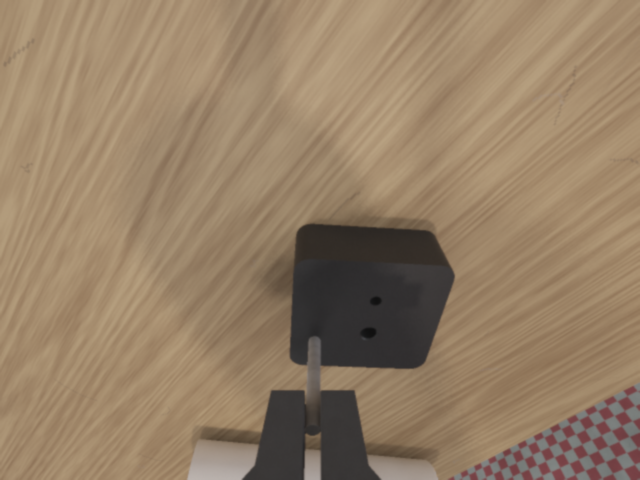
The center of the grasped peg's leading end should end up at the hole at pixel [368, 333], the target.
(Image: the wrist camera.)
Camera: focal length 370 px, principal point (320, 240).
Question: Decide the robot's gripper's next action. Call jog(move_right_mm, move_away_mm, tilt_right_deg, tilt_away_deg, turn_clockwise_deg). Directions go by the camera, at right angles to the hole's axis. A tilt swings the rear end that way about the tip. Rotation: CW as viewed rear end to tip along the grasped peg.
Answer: jog(20.5, 0.1, 0, 13, 0)
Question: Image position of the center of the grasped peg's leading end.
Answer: (314, 341)
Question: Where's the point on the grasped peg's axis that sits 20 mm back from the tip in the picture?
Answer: (313, 378)
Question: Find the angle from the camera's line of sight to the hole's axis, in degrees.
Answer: 48.1
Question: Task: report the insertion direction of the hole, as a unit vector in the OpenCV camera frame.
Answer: [-0.02, -0.55, 0.84]
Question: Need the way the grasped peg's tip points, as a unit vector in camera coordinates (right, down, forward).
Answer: [0.00, -0.35, 0.94]
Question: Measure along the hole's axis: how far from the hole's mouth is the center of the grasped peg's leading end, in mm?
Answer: 1.6 mm
